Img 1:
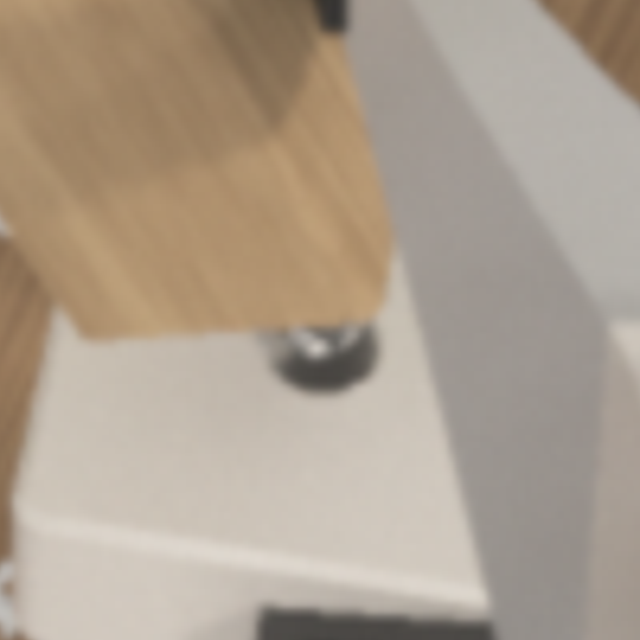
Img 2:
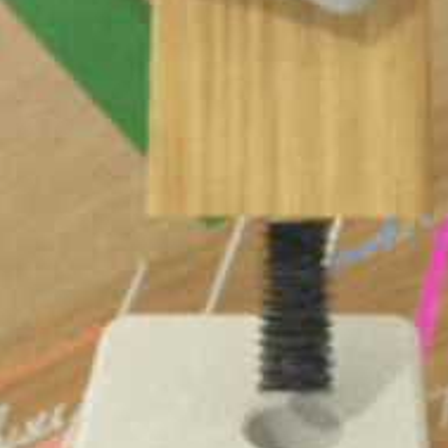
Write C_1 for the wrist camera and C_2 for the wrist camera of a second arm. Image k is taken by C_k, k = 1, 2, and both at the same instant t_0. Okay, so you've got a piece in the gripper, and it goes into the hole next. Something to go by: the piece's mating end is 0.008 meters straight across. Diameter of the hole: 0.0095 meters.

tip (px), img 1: (325, 317)
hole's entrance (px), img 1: (320, 341)
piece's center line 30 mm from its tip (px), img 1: (186, 92)
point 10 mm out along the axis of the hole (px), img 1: (331, 274)
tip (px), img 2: (295, 393)
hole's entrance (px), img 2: (295, 425)
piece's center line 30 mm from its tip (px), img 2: (297, 78)
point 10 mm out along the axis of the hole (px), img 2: (294, 334)
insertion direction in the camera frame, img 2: [0.00, 0.91, 0.41]
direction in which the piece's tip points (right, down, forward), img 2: [0.00, 1.00, -0.02]
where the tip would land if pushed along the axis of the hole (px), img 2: (295, 425)
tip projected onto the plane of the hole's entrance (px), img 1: (321, 341)

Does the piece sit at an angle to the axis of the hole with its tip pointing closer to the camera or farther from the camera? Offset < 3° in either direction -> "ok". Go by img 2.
closer

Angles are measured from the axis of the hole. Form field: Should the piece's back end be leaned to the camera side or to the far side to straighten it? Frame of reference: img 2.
The back end should be leaned 25.5° to the camera side.

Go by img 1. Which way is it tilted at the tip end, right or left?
right
